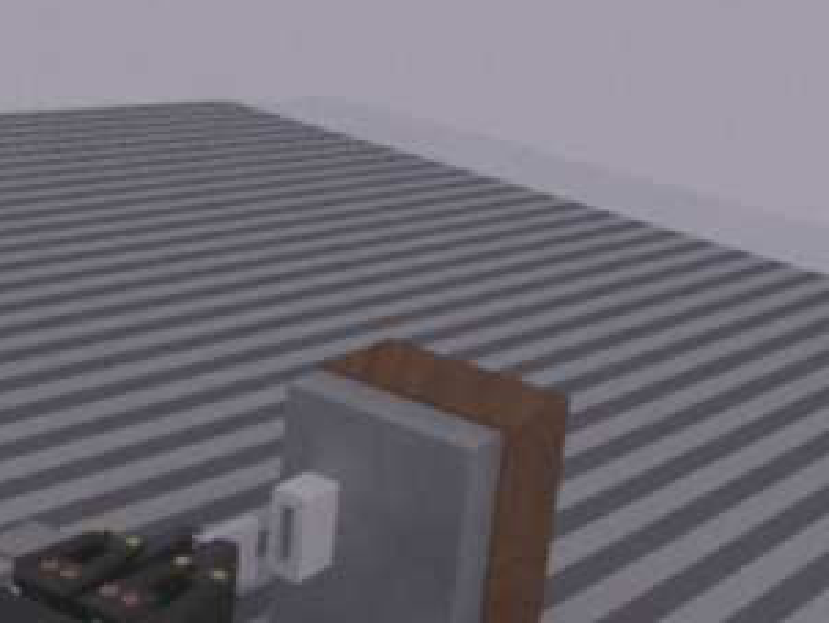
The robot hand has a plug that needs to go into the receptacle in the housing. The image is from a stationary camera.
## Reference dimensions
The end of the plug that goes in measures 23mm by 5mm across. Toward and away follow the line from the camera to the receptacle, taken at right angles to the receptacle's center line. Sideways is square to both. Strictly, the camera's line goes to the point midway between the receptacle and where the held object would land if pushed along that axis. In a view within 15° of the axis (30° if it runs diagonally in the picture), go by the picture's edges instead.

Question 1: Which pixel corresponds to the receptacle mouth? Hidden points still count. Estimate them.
x=285, y=535
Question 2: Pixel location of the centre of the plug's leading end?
x=252, y=546
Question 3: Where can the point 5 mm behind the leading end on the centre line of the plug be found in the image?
x=242, y=551
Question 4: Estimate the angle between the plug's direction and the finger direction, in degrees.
5°
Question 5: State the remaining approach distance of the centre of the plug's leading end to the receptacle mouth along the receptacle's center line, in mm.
15.0 mm
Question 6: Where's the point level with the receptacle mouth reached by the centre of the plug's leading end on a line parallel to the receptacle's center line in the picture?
x=280, y=532
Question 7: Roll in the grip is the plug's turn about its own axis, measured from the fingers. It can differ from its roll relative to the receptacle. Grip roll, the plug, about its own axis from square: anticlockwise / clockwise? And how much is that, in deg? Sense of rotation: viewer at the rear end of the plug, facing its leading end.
0°
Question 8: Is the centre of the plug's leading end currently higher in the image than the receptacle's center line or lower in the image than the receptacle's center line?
higher
